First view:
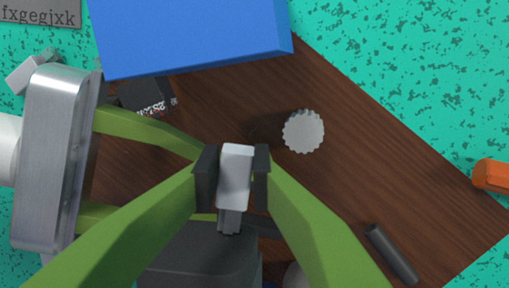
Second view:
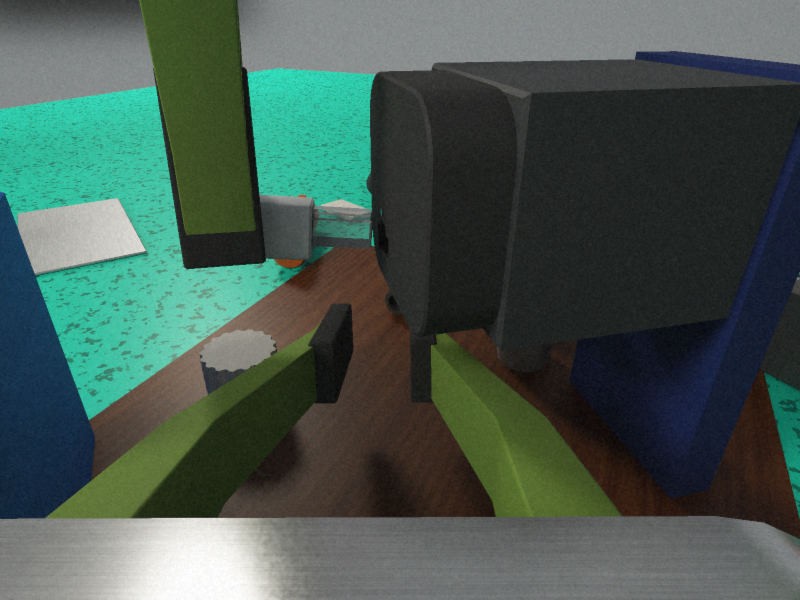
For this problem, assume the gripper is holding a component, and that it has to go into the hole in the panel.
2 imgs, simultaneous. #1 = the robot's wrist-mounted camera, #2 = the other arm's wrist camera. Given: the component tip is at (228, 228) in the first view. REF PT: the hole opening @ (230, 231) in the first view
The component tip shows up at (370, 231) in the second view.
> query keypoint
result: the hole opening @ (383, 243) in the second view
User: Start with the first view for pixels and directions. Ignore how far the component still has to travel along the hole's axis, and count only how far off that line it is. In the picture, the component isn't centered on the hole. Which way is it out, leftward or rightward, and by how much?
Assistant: Leftward, 0.9 mm
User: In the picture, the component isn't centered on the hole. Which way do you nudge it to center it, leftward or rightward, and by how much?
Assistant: Rightward, 0.9 mm
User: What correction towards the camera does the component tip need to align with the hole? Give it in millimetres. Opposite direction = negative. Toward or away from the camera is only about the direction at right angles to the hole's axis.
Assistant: -3.5
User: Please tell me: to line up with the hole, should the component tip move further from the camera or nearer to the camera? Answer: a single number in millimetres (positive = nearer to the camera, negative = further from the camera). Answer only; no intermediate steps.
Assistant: -3.5
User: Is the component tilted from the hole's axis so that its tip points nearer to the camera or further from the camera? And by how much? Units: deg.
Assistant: 7.1 deg further
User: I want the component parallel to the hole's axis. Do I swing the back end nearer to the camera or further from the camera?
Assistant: Further
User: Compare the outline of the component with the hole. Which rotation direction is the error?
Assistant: Counterclockwise
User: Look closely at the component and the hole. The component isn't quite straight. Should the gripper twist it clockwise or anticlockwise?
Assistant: clockwise
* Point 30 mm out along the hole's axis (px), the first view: (229, 178)
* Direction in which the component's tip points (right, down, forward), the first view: [-0.13, 0.93, 0.33]
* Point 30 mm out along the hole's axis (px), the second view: (268, 253)
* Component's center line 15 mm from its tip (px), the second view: (312, 228)
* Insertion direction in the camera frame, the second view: [0.97, -0.11, 0.22]
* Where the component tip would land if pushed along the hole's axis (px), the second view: (382, 230)
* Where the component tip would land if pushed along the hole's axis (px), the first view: (228, 234)
